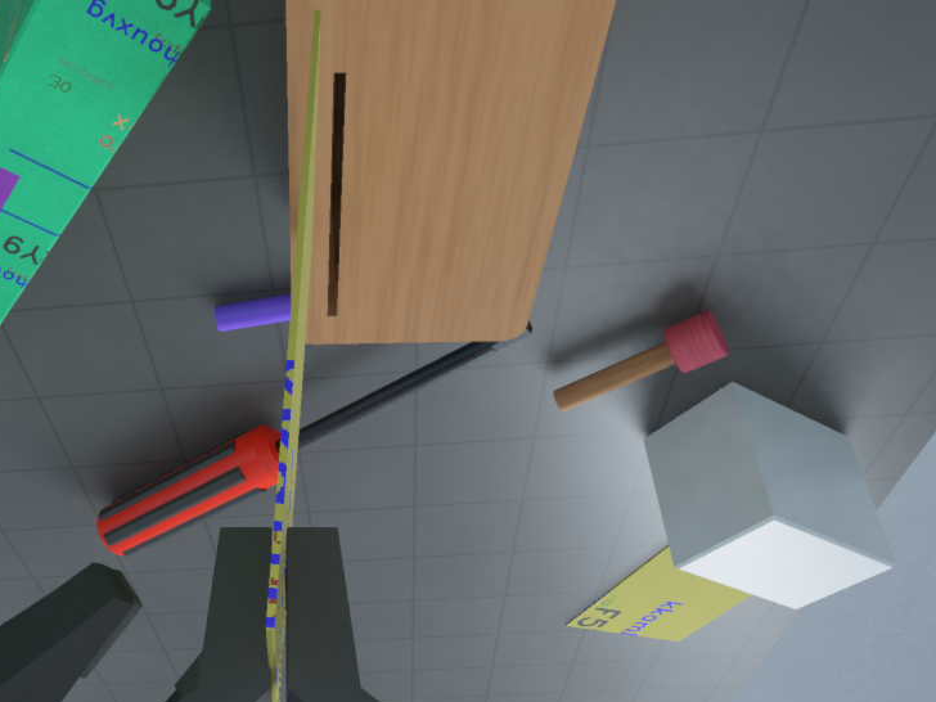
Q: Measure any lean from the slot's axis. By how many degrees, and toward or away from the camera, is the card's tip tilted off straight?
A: 9 degrees, toward the camera.
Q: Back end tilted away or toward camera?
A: away
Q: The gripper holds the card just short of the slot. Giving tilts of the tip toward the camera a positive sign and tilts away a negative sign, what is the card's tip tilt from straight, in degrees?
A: +9°
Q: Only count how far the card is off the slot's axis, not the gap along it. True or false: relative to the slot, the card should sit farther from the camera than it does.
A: True
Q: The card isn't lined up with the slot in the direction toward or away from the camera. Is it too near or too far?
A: Too near
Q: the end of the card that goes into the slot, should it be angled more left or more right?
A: left
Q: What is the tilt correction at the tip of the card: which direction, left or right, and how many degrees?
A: Left, 5°
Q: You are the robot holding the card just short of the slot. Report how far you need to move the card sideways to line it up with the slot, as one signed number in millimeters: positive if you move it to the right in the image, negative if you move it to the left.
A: +3.4 mm
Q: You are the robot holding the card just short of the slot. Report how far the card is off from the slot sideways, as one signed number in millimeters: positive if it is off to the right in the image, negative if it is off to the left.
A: -3.4 mm
